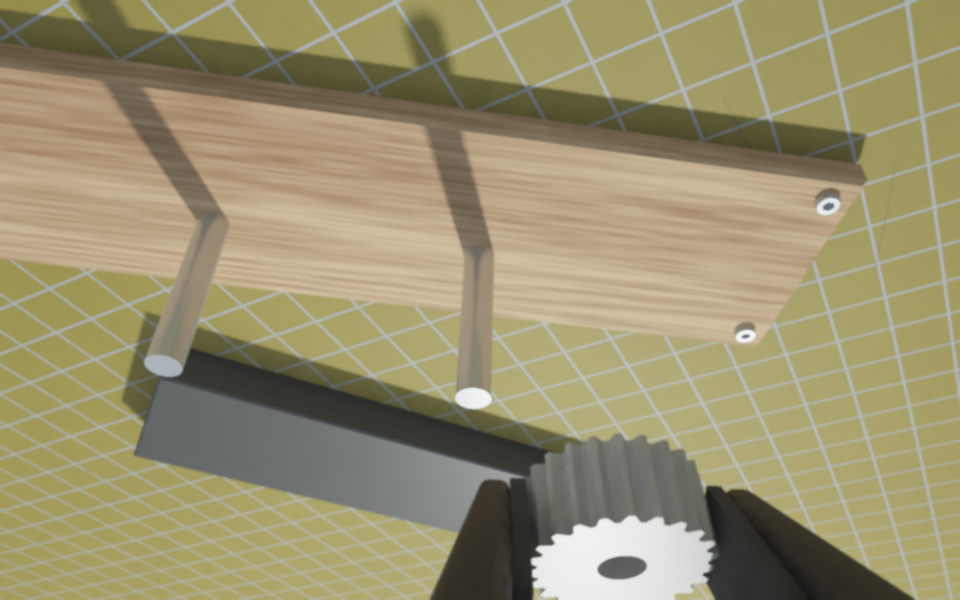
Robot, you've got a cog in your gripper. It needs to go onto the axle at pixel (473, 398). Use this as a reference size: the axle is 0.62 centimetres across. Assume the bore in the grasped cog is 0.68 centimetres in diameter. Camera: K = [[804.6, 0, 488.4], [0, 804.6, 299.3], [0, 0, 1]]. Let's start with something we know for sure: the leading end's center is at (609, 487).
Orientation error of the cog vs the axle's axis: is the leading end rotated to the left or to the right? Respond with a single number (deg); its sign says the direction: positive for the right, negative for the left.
-3
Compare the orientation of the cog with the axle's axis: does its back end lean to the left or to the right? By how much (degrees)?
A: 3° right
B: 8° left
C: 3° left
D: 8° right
A
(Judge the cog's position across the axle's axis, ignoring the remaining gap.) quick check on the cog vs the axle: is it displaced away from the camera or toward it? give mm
toward the camera, 11 mm
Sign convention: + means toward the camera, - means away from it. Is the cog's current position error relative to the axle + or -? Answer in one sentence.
The error is +.
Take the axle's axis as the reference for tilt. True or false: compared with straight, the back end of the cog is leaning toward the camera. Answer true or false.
true
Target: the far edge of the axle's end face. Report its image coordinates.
(474, 408)
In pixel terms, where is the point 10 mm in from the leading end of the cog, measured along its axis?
(619, 550)
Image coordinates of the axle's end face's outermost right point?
(490, 398)
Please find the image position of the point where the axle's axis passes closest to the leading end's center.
(467, 521)
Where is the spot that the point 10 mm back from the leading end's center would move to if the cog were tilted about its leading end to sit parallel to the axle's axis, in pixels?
(615, 553)
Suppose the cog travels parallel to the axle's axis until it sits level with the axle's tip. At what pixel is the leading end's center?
(599, 359)
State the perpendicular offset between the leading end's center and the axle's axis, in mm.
24
